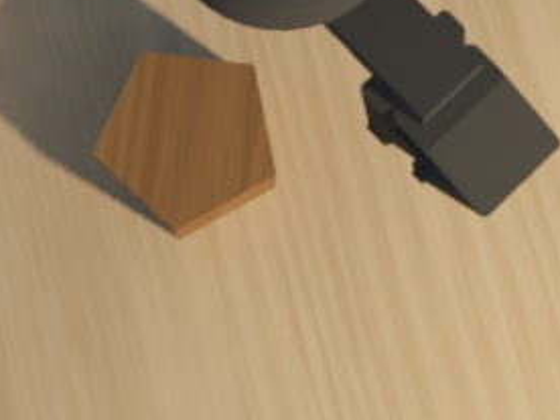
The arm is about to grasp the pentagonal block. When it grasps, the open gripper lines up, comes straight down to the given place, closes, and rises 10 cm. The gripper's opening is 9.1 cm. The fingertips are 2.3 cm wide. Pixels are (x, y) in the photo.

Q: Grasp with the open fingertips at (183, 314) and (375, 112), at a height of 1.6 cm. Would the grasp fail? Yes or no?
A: Yes
